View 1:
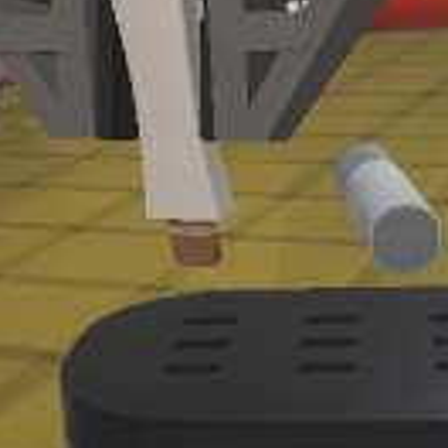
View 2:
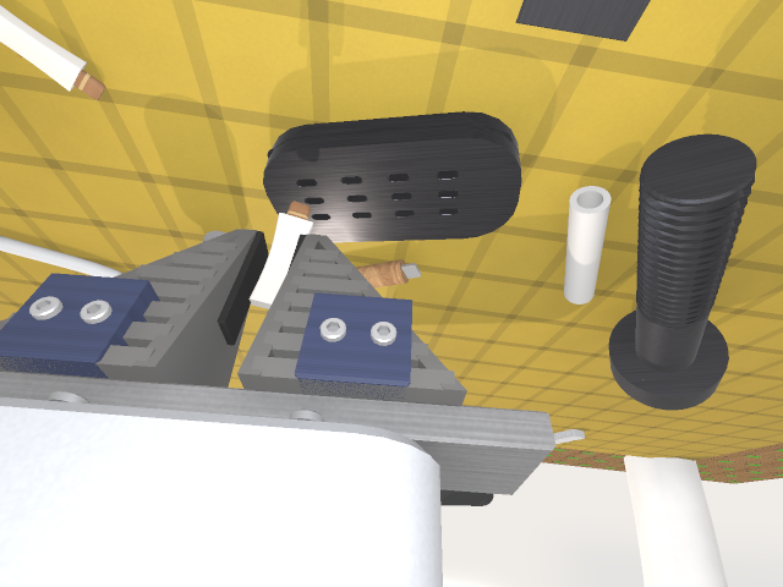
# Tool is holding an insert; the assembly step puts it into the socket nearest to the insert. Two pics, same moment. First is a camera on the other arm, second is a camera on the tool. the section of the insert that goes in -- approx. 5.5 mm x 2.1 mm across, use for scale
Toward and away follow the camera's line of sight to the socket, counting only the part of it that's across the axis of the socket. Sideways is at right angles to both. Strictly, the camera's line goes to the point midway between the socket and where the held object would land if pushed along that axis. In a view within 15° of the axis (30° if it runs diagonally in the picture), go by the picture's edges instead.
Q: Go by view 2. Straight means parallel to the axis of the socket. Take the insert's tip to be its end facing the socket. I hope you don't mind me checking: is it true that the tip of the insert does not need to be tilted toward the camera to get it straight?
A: Yes

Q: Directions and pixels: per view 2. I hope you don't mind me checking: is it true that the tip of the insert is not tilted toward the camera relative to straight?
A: No

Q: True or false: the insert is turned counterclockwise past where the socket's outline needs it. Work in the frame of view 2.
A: False

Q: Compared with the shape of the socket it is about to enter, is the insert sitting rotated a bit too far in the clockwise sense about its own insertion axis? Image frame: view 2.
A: Yes

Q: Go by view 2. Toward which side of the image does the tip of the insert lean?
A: Right

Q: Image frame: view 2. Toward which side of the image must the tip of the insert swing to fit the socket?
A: Left

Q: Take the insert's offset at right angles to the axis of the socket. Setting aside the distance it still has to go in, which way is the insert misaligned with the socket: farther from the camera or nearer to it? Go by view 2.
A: Farther

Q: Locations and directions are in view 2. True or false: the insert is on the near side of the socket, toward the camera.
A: False

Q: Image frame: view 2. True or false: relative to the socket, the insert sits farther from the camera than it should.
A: True

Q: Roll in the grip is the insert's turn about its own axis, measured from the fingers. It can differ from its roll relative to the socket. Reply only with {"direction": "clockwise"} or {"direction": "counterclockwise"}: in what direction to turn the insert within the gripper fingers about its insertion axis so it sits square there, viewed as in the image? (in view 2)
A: {"direction": "counterclockwise"}

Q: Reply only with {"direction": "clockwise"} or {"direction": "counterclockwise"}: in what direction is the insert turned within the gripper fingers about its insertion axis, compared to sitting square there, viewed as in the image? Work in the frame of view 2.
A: {"direction": "clockwise"}
